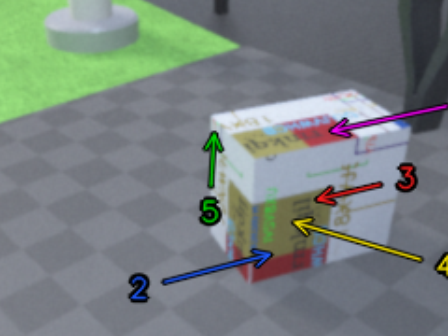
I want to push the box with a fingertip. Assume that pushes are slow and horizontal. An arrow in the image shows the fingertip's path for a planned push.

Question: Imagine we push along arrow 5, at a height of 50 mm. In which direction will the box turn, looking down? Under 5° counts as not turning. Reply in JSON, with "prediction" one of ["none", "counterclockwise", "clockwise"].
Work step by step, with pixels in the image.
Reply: The push goes from (211, 186) to (214, 134).
In the image, it goes mostly up.
The center of mass is at (302, 184). Projected to the push's height, it's at (305, 152).
The push's line passes left of the center of mass.
Pushing up, left of the center of mass, turns it clockwise.
Answer: {"prediction": "clockwise"}
